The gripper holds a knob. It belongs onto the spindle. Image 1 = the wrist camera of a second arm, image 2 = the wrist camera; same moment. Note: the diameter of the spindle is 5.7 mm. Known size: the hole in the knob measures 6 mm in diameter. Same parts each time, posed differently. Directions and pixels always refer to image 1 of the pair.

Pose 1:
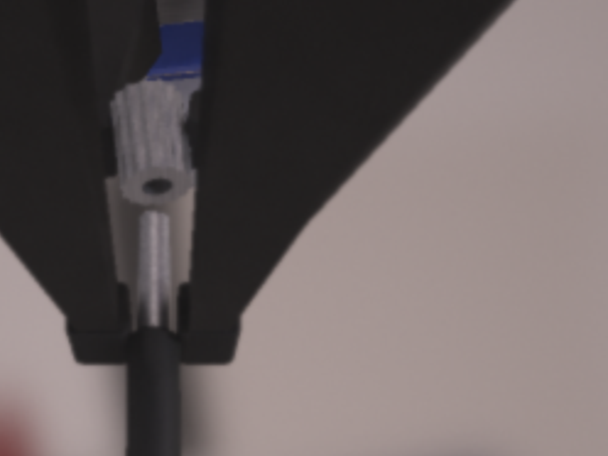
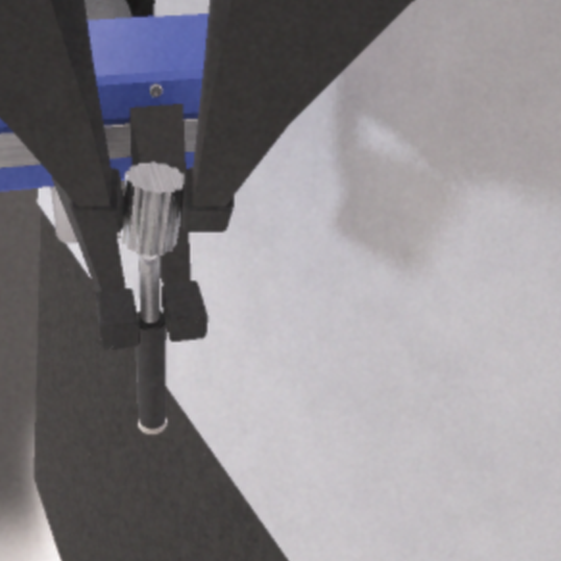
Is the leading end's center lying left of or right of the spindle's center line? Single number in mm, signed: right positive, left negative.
+0.6
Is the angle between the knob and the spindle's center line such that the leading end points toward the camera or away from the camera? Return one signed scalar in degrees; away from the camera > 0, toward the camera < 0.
+1.3
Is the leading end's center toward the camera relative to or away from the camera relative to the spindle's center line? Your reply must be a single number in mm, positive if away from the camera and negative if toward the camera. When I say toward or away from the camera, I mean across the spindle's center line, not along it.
+3.5
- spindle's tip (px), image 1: (154, 215)
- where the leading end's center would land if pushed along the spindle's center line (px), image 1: (157, 225)
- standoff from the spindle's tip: 7.8 mm

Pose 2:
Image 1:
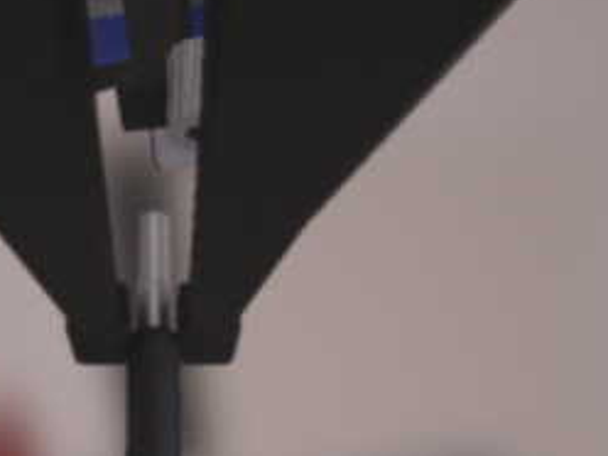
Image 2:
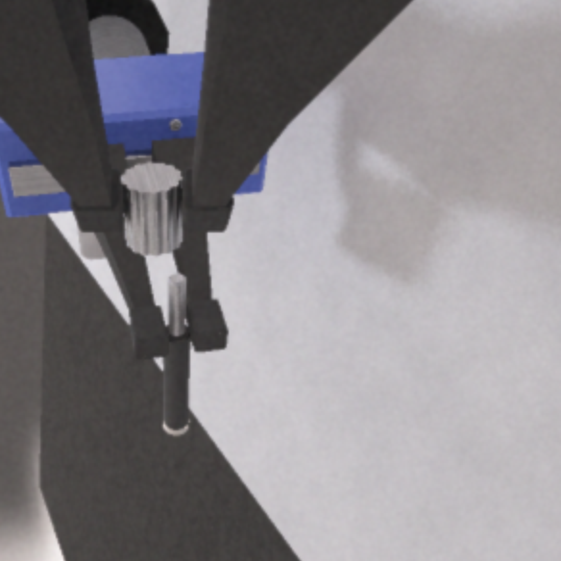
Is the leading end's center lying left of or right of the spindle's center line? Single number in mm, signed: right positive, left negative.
+8.8
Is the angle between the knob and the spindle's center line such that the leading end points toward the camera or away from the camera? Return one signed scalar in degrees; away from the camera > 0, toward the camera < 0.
+1.3
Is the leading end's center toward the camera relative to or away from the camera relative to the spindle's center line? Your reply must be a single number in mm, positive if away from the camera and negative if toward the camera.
+17.1
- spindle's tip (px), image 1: (154, 215)
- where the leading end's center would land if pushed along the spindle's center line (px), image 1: (200, 256)
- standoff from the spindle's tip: 27.8 mm

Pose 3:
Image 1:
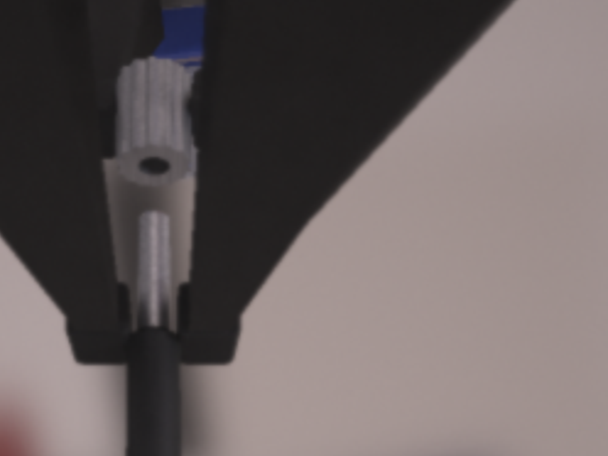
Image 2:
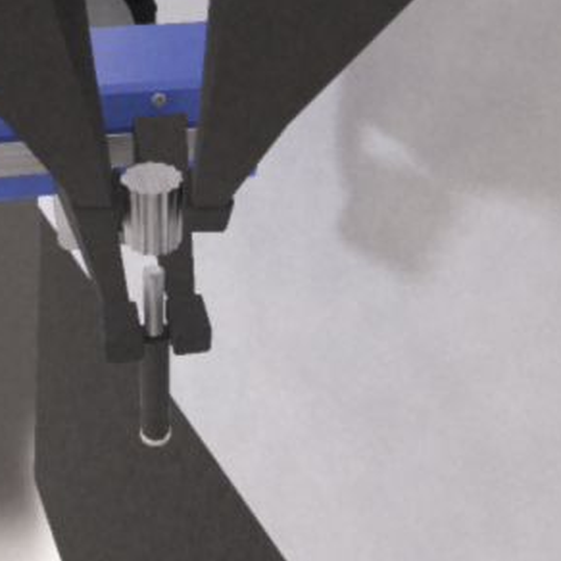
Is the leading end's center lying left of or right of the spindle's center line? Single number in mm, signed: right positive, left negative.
0.0
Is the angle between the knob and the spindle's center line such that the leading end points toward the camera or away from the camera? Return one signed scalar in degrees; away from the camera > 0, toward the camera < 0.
0.0
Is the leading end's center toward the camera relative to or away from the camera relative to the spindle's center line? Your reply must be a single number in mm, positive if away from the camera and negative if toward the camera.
+0.1
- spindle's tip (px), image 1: (154, 215)
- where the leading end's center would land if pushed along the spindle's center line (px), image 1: (153, 216)
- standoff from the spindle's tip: 10.0 mm

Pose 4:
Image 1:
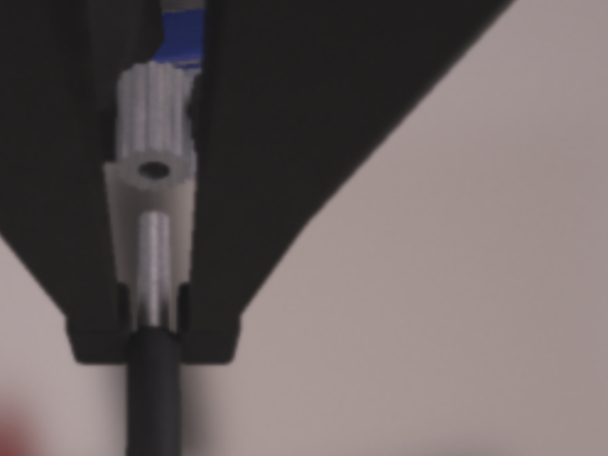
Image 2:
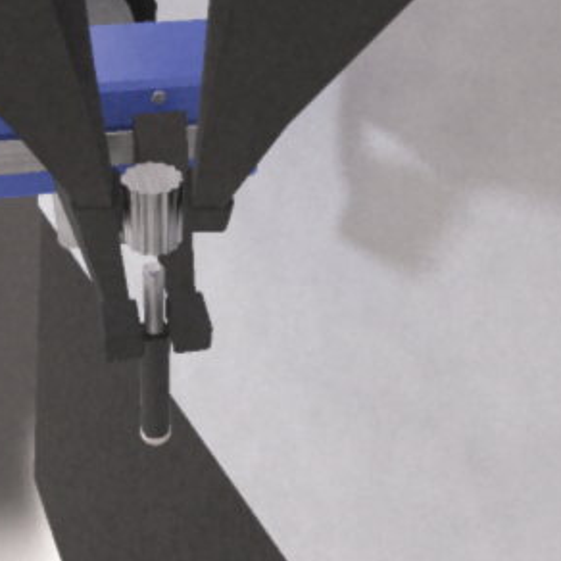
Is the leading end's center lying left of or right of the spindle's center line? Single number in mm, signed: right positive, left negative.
0.0
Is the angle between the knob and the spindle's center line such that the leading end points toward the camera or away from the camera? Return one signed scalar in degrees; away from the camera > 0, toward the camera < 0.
0.0
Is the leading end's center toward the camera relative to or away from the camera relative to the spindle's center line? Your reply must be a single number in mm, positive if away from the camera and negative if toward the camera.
0.0
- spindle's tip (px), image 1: (154, 215)
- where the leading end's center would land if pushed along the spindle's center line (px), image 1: (154, 215)
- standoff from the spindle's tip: 9.0 mm

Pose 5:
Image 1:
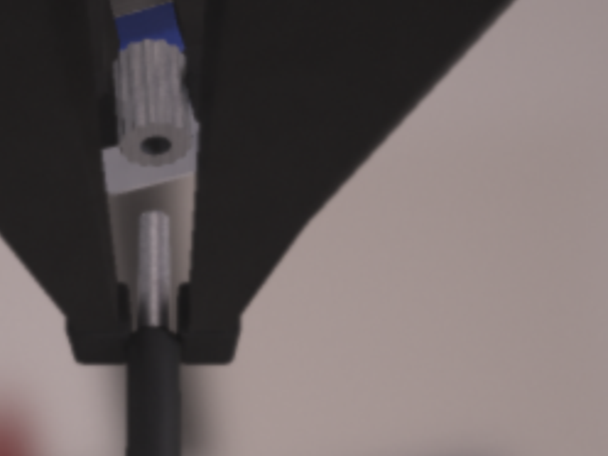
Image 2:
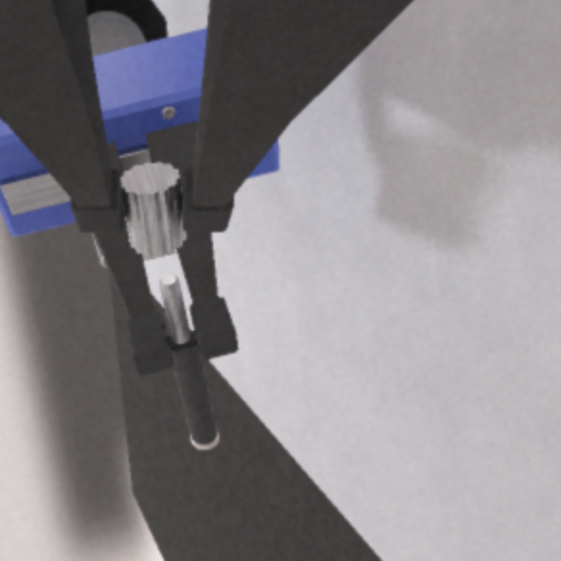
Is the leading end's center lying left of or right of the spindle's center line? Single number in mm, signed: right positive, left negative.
+0.3
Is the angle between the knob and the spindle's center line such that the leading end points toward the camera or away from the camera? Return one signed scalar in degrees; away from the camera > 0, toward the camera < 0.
-0.9
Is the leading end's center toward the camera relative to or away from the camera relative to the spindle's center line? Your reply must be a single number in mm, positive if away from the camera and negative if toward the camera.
+2.2
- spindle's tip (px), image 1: (154, 215)
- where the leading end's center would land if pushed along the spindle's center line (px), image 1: (155, 221)
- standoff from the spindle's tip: 15.6 mm

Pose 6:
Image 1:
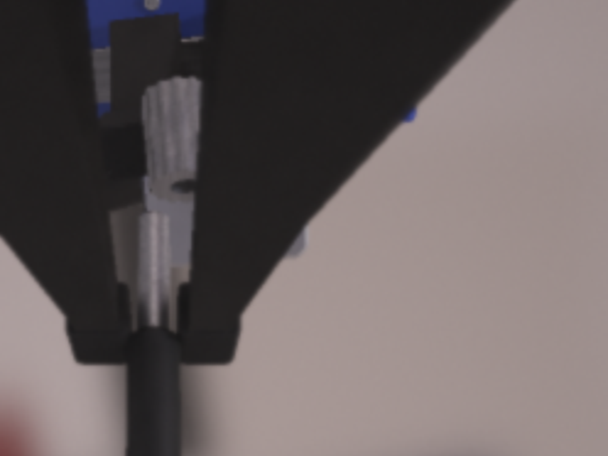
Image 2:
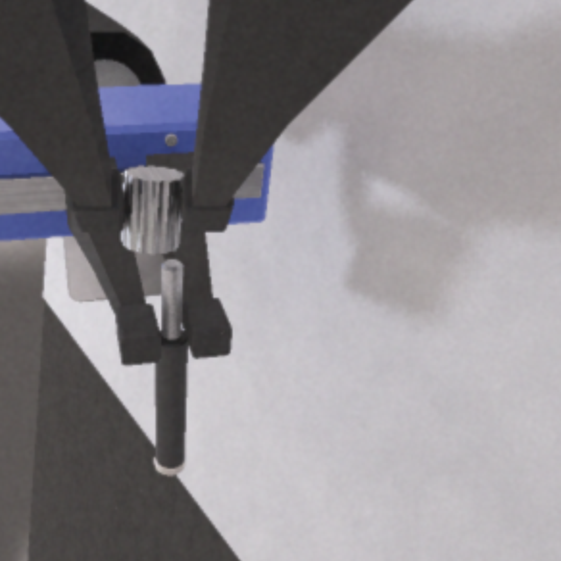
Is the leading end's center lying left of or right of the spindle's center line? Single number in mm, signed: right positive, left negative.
+5.9
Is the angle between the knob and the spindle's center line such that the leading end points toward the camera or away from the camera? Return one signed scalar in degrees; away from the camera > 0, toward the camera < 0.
+5.7
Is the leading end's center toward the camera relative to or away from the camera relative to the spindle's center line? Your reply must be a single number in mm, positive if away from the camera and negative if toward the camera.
+2.6
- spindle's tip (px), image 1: (154, 215)
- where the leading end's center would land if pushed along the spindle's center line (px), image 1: (186, 222)
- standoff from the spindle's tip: 7.3 mm
